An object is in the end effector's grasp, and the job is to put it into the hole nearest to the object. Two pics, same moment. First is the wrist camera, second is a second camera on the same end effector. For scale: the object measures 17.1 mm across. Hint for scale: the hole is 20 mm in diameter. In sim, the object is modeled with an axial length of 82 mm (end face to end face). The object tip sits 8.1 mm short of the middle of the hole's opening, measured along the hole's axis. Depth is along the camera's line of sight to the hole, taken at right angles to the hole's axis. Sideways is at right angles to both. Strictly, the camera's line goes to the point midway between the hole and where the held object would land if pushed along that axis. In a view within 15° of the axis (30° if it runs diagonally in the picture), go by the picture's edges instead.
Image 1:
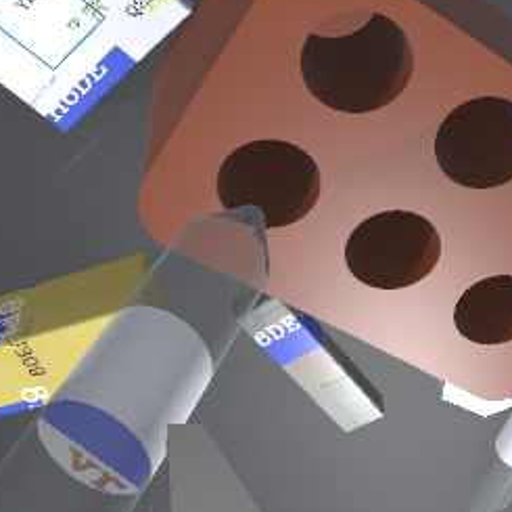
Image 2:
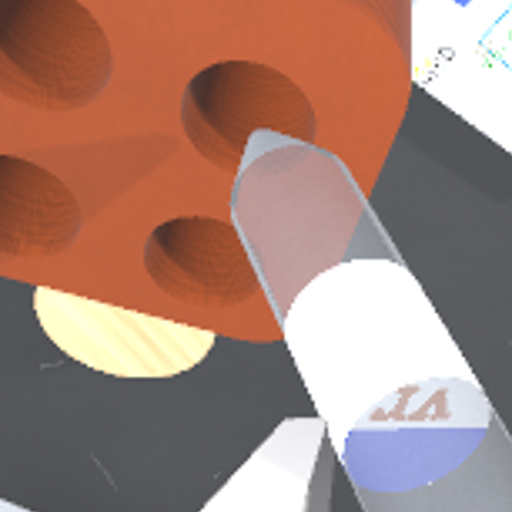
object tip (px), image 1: (253, 214)
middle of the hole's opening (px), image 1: (268, 185)
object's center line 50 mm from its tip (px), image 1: (131, 392)
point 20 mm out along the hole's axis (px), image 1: (273, 247)
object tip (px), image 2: (262, 142)
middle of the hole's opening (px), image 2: (249, 121)
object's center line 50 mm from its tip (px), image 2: (381, 367)
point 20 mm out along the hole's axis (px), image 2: (233, 202)
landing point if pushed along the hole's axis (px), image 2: (268, 111)
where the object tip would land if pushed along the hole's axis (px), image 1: (251, 191)
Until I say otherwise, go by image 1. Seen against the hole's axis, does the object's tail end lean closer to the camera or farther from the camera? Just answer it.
closer
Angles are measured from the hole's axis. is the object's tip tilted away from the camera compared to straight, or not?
yes
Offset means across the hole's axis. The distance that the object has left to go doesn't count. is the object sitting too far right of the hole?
no
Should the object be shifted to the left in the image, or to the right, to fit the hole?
It should be shifted to the right.
